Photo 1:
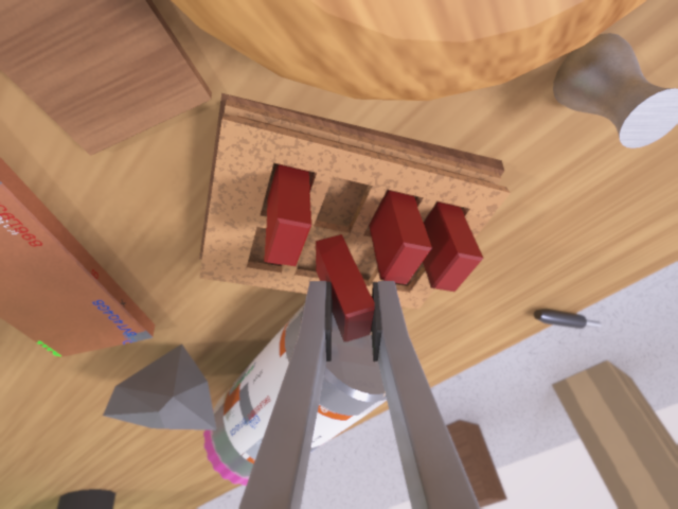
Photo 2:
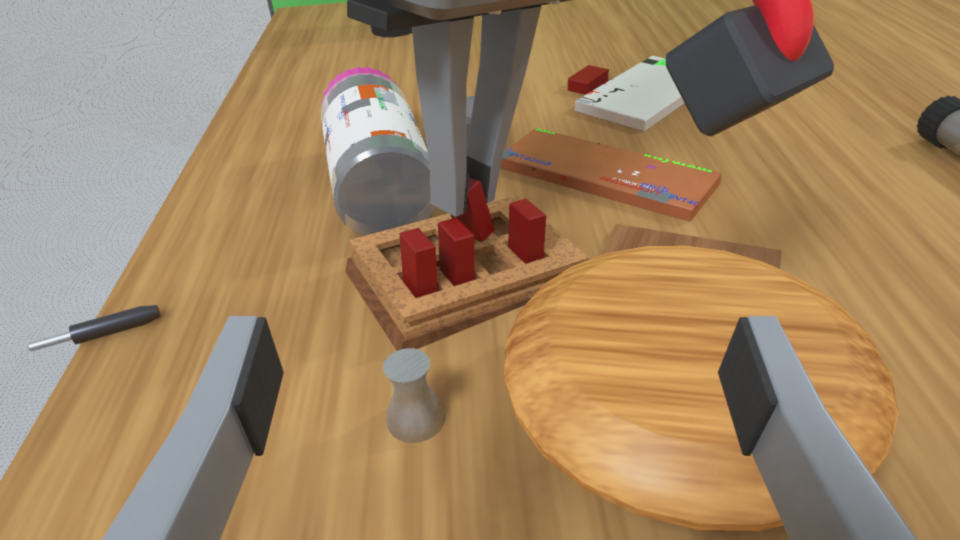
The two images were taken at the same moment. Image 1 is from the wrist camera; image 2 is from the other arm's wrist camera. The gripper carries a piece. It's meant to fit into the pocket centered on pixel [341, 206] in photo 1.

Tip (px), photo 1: (327, 252)
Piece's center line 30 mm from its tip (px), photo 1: (359, 326)
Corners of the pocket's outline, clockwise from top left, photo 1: (332, 176), (372, 185), (349, 233), (313, 226)
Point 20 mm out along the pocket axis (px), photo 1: (348, 250)
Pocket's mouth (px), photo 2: (491, 259)
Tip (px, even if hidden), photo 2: (475, 232)
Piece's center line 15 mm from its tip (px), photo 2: (467, 207)
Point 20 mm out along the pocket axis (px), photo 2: (492, 222)
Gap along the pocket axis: 5.6 mm
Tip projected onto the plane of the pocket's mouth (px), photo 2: (475, 242)
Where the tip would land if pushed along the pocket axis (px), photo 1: (326, 240)

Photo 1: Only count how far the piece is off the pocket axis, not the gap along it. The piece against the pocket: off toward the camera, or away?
away

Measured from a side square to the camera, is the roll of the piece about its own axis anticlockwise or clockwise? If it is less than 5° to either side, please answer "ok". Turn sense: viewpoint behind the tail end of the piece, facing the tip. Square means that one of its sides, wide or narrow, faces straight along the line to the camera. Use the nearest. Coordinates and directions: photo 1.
Clockwise

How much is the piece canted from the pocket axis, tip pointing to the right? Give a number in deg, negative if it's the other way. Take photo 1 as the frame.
-14

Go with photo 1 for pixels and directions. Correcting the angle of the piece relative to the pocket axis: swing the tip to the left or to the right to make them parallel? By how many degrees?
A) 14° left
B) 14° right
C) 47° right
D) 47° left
B

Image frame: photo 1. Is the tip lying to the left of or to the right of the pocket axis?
Left

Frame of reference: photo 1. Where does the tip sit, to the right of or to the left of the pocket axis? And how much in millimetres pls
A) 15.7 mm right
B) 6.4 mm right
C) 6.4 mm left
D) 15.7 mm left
C

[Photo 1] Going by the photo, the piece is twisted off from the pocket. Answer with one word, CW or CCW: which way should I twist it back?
CW

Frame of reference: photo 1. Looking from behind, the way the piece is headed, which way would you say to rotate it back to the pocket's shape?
Clockwise.

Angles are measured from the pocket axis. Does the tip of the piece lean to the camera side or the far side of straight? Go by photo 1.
It leans to the camera side, by 7°.

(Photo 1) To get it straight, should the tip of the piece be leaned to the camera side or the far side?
Lean it 7° to the far side.
